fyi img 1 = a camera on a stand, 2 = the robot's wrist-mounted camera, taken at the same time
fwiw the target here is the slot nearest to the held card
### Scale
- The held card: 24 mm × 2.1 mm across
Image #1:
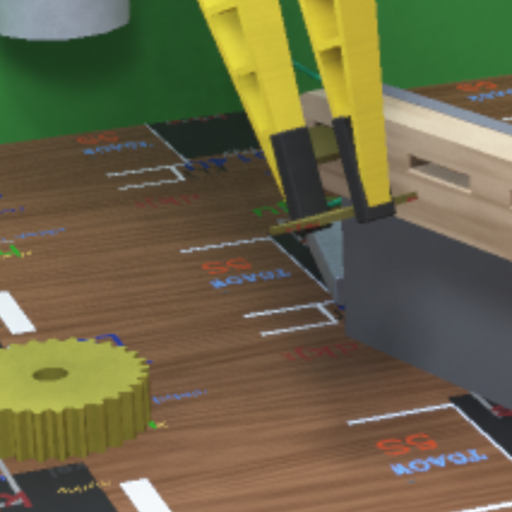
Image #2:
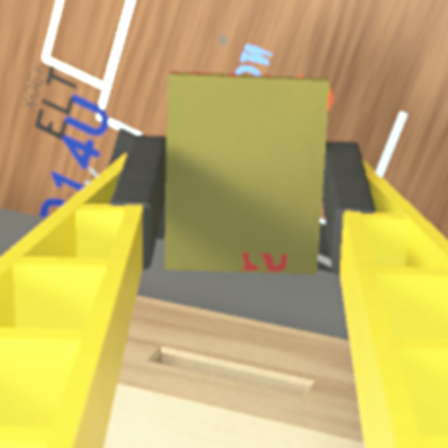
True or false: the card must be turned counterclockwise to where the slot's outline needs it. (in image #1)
False
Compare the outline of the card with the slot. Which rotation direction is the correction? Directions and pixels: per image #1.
Clockwise
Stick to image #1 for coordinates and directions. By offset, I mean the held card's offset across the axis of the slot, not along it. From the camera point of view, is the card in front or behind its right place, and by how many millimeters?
Behind, 1.4 mm
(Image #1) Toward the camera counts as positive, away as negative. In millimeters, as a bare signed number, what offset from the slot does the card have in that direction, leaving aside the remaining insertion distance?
-1.4
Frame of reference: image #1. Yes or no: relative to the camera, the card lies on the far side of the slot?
Yes
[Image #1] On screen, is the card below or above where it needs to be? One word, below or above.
below
